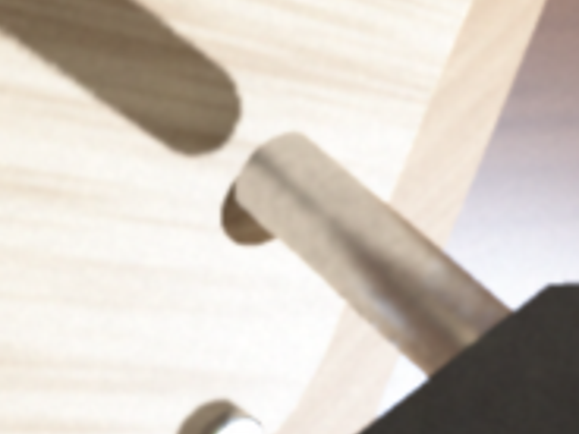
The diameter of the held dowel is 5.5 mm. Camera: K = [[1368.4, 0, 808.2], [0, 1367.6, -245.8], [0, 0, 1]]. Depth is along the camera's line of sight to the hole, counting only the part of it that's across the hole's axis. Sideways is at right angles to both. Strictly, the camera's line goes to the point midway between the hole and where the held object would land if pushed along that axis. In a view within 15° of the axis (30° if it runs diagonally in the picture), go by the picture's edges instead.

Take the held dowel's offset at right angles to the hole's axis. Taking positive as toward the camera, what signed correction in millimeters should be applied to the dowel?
-3 mm

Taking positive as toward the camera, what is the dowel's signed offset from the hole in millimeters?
+3 mm

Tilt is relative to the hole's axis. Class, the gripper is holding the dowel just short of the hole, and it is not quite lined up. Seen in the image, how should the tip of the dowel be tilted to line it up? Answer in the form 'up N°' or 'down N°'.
down 5°

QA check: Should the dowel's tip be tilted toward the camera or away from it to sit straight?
The tip should be tilted 11° away from the camera.

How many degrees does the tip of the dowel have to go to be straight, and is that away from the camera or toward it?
11°, away from the camera

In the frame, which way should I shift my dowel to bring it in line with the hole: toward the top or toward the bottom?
bottom

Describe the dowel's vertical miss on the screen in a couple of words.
Too far up

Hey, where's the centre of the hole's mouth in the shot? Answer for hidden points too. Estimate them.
(265, 200)

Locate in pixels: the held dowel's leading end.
(275, 170)

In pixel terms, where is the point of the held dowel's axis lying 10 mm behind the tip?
(369, 254)

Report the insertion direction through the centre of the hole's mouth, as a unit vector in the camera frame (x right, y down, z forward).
[-0.76, -0.15, 0.63]

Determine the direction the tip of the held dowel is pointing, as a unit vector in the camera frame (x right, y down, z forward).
[-0.77, -0.34, 0.53]

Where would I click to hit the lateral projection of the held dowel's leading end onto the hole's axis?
(291, 218)

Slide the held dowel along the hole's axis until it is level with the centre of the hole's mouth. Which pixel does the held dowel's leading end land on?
(249, 153)
